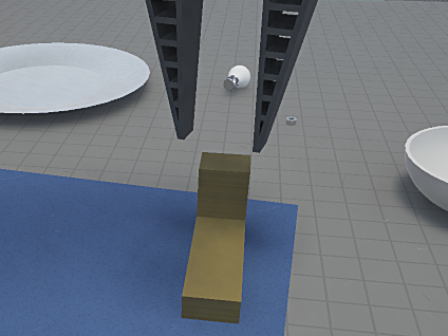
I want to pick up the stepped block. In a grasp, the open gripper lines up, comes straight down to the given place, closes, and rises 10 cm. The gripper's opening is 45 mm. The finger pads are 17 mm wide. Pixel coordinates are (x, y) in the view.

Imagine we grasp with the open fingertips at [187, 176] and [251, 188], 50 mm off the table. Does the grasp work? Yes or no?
No
